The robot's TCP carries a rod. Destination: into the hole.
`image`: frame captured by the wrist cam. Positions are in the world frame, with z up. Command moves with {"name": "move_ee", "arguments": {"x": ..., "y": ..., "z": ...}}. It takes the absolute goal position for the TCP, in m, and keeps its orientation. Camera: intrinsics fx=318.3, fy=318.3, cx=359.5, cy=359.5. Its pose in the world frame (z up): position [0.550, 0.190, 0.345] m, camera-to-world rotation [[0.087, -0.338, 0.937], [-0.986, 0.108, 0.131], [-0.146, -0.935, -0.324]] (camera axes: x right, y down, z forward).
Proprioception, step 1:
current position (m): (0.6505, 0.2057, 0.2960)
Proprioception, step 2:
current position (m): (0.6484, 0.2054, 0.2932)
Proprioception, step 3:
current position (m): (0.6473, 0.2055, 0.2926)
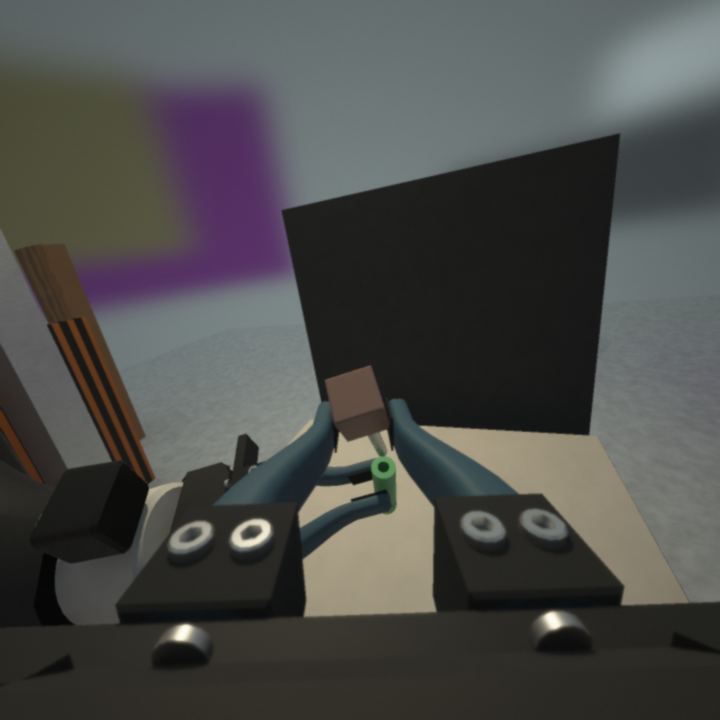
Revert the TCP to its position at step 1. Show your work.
Now at (0.6473, 0.2055, 0.2926)
Move by (0.0032, 0.0002, 0.0034)
x: 0.6473 + 0.0032 = 0.6505
y: 0.2055 + 0.0002 = 0.2057
z: 0.2926 + 0.0034 = 0.2960
=> {"name": "move_ee", "arguments": {"x": 0.6505, "y": 0.2057, "z": 0.2960}}
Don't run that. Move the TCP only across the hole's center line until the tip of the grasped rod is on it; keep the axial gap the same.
{"name": "move_ee", "arguments": {"x": 0.6441, "y": 0.2053, "z": 0.2912}}
